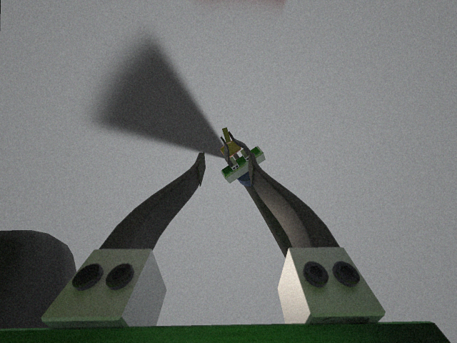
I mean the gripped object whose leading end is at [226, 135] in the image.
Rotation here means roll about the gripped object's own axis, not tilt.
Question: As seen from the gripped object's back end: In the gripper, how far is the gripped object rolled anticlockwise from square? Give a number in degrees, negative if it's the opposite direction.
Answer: 17
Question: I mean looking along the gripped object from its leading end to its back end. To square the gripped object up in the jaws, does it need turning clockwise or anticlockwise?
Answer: anticlockwise
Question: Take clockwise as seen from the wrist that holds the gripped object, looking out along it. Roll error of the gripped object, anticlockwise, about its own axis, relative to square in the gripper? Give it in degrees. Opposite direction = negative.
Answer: 17
